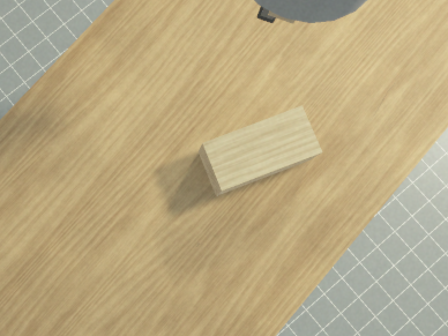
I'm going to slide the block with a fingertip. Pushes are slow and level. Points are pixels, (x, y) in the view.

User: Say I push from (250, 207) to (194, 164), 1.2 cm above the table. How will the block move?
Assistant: It slides, and turns clockwise by about 35° (seen from above).
